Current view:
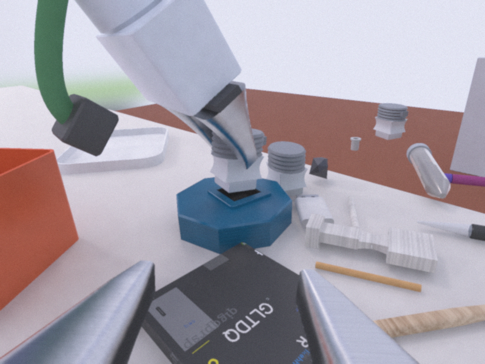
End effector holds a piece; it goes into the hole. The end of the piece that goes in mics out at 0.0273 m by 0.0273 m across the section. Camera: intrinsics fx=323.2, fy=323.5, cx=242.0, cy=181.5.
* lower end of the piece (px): x=234, y=185
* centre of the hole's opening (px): x=238, y=190
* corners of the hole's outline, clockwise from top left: x=217, y=189, x=242, y=182, x=260, y=191, x=234, y=200
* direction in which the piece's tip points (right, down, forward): [-0.08, 0.94, 0.33]
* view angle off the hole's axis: 64°
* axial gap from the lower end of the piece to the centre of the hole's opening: 0.0048 m
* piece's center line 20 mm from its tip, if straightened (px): x=233, y=165
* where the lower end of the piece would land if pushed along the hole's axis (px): x=235, y=190

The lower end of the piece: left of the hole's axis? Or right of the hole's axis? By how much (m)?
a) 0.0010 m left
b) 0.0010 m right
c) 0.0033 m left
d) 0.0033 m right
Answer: c

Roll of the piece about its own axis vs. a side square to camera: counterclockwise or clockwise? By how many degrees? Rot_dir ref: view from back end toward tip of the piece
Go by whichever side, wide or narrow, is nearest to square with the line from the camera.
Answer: counterclockwise, 31°

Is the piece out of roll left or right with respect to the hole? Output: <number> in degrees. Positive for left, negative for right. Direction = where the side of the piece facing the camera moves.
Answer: 5

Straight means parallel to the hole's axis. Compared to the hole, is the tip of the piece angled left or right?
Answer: Left.

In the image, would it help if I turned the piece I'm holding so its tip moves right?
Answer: Yes

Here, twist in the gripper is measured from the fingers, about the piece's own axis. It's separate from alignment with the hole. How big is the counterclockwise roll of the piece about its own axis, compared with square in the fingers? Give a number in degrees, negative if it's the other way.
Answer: -5
